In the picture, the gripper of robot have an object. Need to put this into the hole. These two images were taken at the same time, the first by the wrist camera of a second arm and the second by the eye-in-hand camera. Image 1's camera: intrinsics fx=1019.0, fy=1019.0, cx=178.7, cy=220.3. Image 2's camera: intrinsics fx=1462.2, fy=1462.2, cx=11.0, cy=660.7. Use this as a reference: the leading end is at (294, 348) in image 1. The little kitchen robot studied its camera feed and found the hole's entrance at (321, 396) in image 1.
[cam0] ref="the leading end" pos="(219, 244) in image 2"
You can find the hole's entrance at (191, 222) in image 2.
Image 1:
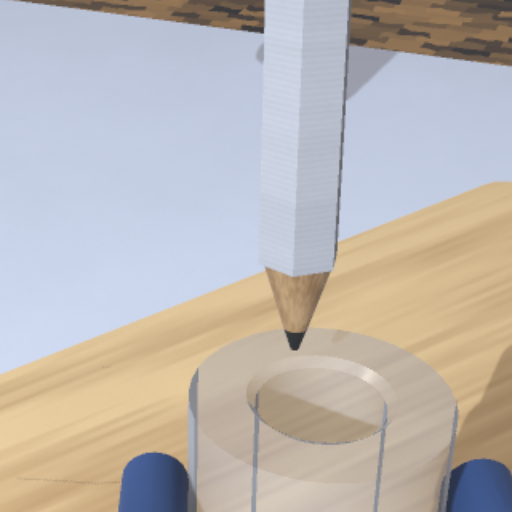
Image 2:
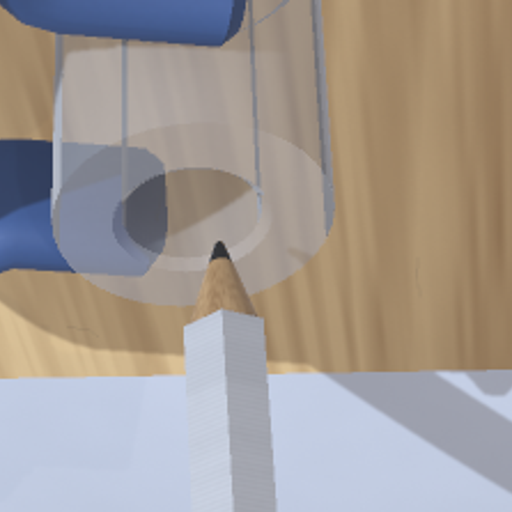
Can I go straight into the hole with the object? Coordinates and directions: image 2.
Not yet. Move the object 3 mm to the left and 2 mm away from the viewer. Then push it straight in.

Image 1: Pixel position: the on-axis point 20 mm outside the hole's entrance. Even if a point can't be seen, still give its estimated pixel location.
(332, 236)

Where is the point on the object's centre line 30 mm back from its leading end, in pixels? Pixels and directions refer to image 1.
(305, 91)

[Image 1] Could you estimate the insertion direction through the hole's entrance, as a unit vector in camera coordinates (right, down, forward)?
[0.00, 0.91, 0.42]

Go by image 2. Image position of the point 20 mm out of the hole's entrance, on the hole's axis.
(195, 382)

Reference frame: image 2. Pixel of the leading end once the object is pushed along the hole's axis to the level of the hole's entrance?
(218, 205)

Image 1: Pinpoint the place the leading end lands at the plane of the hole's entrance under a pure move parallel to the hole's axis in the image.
(292, 385)

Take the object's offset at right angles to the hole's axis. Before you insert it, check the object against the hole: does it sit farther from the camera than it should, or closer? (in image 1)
Farther

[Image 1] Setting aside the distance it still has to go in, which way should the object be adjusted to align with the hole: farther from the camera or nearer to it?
Nearer
